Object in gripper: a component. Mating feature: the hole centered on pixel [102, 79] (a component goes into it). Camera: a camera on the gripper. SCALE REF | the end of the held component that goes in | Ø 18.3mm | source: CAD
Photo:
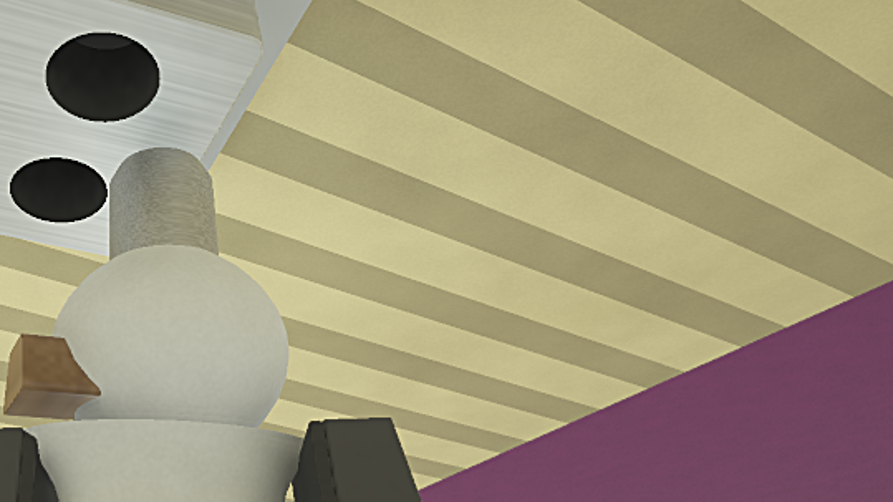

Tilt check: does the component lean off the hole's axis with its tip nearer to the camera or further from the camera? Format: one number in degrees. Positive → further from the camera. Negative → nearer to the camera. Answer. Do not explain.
-9

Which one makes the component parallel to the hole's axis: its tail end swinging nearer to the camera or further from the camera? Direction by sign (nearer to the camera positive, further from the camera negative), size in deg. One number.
9

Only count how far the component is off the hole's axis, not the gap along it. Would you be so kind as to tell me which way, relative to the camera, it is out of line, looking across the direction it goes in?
Away from the camera

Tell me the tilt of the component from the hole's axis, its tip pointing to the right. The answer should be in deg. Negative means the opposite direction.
-1

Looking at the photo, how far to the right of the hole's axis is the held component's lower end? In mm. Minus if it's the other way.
10
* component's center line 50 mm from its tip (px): (172, 457)
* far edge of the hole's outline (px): (104, 122)
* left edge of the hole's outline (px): (45, 80)
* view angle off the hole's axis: 40 deg
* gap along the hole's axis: 5 mm
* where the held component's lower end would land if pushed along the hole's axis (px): (159, 151)
